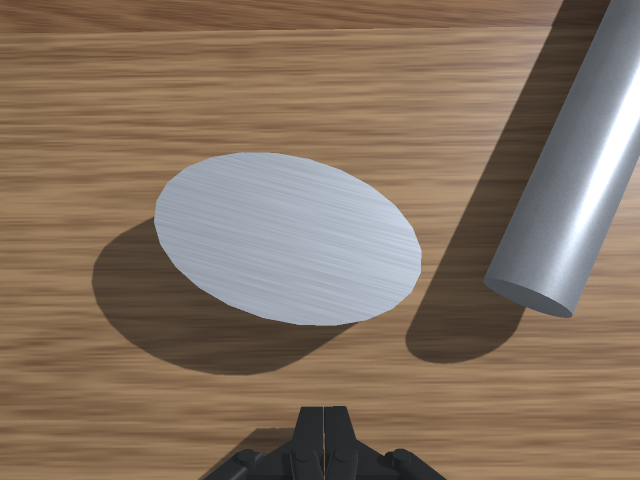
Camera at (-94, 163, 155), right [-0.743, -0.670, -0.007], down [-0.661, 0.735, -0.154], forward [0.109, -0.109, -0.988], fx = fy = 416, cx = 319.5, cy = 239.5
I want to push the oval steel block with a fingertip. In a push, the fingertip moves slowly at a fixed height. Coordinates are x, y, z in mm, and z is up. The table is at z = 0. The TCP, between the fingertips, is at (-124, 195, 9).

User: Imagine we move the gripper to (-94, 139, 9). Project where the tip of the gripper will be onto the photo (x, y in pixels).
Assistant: (368, 254)

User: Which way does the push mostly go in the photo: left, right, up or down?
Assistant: up

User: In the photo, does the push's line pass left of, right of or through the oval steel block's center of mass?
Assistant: Right of it

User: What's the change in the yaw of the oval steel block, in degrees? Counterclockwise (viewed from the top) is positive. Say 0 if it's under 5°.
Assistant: 35

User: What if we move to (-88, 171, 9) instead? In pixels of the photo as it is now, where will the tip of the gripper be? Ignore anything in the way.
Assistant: (293, 307)

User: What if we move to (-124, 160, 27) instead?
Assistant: (402, 365)
